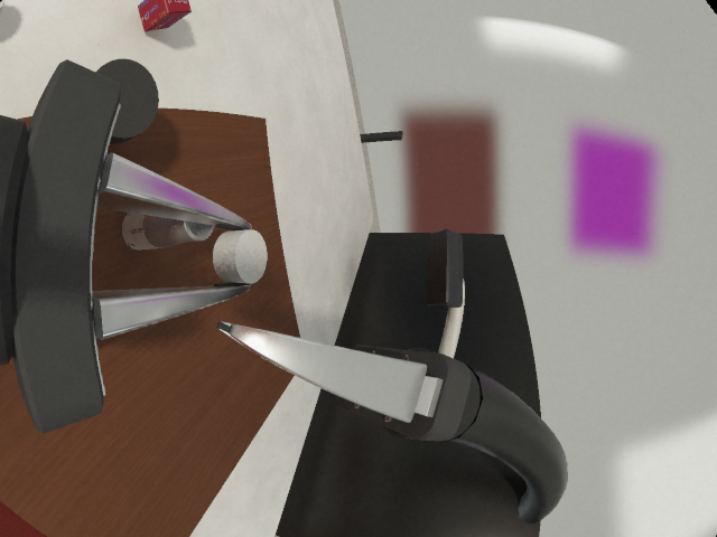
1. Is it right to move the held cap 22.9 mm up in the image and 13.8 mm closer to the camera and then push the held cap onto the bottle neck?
Yes. It's already straight, so go ahead.
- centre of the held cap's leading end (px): (229, 256)
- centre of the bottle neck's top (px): (200, 218)
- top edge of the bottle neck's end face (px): (200, 197)
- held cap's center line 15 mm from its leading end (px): (249, 256)
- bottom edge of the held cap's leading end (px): (231, 281)
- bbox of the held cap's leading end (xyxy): [212, 231, 245, 282]
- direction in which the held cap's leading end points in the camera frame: [-0.96, -0.03, 0.28]
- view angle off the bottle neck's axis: 43°
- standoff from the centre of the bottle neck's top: 9.3 mm
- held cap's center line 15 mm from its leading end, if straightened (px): (249, 256)
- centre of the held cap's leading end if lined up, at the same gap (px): (211, 217)
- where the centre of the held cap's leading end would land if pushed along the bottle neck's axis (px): (218, 256)
